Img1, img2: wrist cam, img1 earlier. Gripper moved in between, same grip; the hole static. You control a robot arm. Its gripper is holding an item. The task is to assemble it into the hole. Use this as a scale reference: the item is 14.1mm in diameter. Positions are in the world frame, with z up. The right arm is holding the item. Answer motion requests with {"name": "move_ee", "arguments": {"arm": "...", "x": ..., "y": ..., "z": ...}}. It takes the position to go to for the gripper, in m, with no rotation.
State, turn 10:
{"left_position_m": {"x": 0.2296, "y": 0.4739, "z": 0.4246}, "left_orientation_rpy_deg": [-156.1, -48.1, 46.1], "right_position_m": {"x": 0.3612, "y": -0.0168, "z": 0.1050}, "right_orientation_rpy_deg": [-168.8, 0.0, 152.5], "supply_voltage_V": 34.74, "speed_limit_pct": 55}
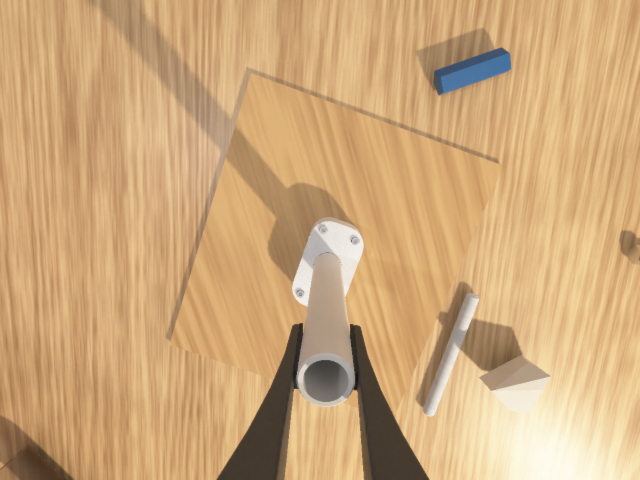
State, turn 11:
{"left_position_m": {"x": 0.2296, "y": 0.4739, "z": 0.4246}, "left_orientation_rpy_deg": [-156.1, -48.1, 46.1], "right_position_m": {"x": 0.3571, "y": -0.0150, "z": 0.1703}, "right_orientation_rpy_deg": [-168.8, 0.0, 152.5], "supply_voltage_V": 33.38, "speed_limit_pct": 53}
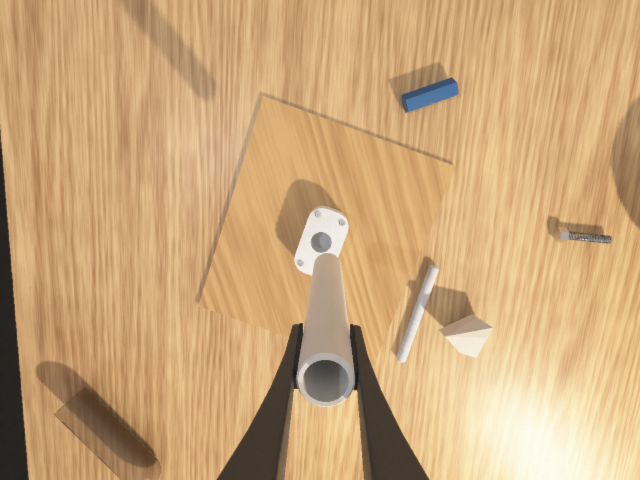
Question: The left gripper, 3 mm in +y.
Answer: {"name": "move_ee", "arguments": {"arm": "left", "x": 0.2296, "y": 0.4769, "z": 0.4246}}
